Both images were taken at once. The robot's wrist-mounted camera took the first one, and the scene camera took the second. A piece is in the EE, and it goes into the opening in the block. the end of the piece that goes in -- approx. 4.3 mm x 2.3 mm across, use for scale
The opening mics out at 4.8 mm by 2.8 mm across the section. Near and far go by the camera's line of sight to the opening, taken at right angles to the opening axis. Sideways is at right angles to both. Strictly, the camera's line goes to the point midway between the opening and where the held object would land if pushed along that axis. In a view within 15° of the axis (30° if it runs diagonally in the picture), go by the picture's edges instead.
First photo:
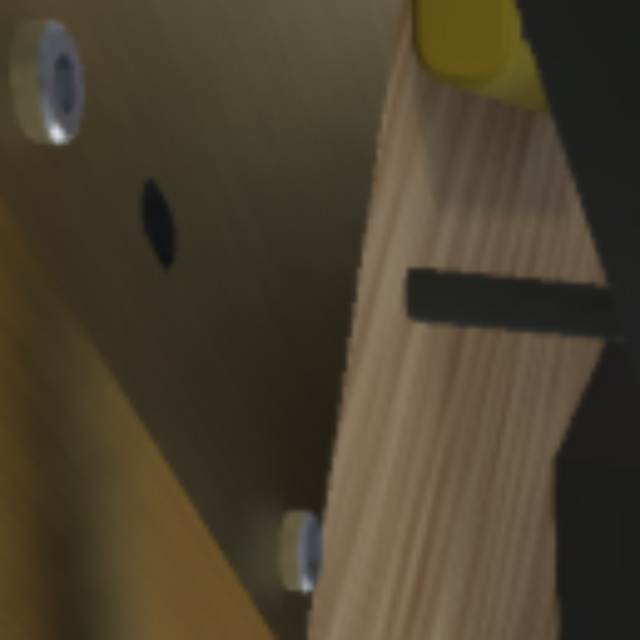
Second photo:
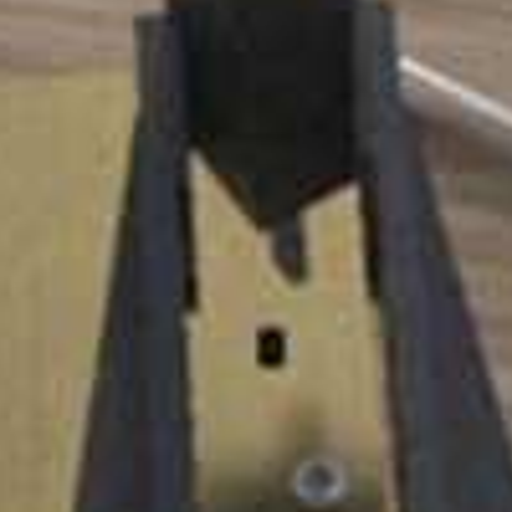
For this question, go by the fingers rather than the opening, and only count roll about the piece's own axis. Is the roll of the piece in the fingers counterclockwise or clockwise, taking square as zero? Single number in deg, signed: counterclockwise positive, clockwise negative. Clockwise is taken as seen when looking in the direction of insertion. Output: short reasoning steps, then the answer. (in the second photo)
Across its tip, its midline runs from (280, 274) to (302, 262)
Square in the fingers, that would run from (278, 269) to (304, 266)
So it's rolled about 28° counterclockwise
So: 28
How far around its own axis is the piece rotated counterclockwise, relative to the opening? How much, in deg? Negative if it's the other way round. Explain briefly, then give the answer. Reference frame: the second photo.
Across its tip, its midline runs from (280, 274) to (302, 262)
Matched to the opening, that would run from (278, 269) to (304, 266)
So it's rolled about 28° counterclockwise
So: 28
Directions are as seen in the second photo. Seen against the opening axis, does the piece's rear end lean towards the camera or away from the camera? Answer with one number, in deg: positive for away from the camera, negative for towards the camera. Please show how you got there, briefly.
If it were straight, the piece would be seen about 35° from end-on
It's seen about 37° from end-on
Its rear end leans 37 - 35 = 2° away from the camera, so its tip points towards the camera
So: 2
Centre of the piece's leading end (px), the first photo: (413, 295)
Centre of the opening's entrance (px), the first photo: (159, 224)
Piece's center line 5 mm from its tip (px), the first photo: (524, 305)
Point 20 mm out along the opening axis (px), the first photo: (599, 265)
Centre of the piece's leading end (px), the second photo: (291, 268)
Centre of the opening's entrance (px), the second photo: (271, 347)
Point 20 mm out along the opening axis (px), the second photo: (258, 213)
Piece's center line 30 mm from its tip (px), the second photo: (263, 44)
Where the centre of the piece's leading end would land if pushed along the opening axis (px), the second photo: (298, 345)
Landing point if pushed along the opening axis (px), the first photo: (150, 270)
